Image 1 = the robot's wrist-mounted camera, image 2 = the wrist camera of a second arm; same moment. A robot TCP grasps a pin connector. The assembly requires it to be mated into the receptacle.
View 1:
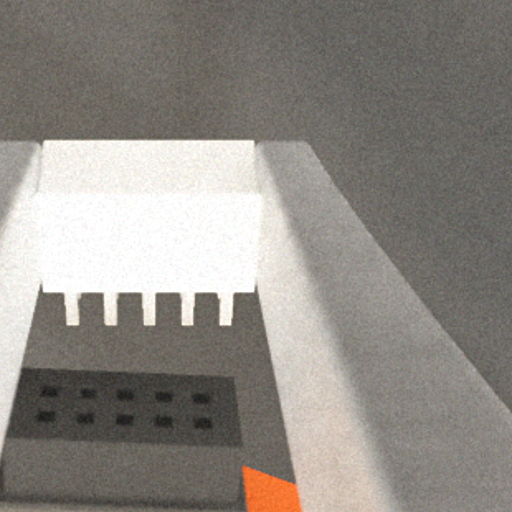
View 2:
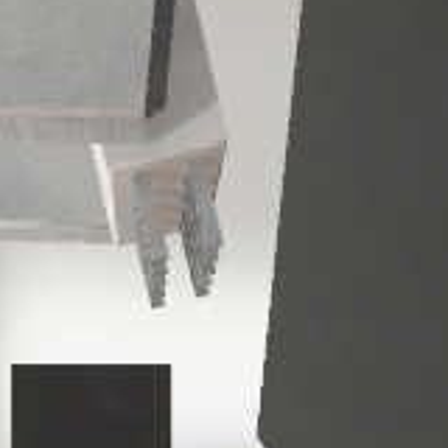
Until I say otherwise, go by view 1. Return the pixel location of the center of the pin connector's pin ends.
(149, 307)
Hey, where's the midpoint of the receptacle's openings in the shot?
(125, 405)
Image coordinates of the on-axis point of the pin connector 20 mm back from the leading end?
(148, 193)
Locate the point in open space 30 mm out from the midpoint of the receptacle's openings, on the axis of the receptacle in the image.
(136, 201)
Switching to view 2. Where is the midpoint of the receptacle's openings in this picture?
(97, 377)
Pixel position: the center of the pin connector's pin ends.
(183, 279)
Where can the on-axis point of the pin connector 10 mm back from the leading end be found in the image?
(161, 185)
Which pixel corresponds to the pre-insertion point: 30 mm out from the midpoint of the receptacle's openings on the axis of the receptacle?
(99, 90)
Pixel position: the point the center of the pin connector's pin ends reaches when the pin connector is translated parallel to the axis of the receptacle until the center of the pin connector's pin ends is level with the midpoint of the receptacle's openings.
(183, 375)
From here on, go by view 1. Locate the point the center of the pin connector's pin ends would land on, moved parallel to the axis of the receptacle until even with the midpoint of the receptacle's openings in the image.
(145, 366)
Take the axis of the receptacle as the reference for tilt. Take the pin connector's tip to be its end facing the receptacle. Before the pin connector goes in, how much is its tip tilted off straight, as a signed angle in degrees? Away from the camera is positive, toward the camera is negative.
+13°
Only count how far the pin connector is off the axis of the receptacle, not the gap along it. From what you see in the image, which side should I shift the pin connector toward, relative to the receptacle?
The left
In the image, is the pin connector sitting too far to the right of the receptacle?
Yes
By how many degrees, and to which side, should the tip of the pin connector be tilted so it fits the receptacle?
3° to the left
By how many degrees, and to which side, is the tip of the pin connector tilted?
3° to the right
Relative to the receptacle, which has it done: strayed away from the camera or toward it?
away
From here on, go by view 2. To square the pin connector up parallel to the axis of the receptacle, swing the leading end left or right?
Left
